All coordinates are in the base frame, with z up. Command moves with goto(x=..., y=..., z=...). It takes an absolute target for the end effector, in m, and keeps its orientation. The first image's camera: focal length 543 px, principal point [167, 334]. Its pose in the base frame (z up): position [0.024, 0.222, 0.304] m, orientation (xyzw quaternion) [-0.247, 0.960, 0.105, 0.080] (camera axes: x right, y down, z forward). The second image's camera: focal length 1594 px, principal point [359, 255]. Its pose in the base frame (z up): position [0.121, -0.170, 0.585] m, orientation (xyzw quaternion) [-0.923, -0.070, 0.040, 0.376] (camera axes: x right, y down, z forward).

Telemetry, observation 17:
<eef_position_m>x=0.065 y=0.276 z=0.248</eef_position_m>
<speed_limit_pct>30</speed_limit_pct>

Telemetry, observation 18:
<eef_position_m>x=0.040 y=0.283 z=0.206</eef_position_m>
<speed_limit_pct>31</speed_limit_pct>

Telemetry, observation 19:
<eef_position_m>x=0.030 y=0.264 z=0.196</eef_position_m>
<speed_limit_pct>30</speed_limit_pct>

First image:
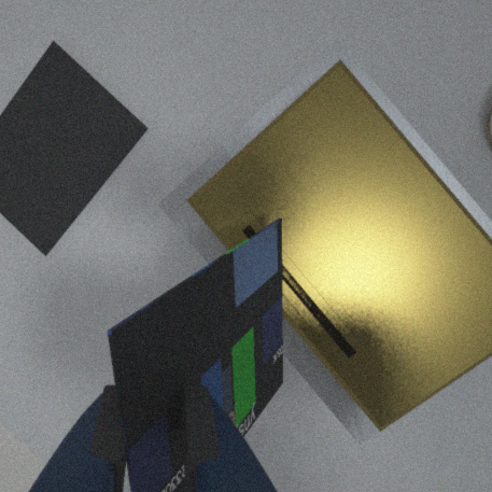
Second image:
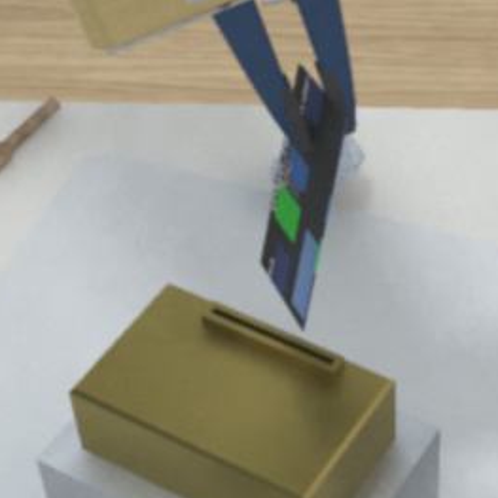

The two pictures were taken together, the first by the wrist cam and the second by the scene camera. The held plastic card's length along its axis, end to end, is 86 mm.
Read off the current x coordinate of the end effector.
0.030 m
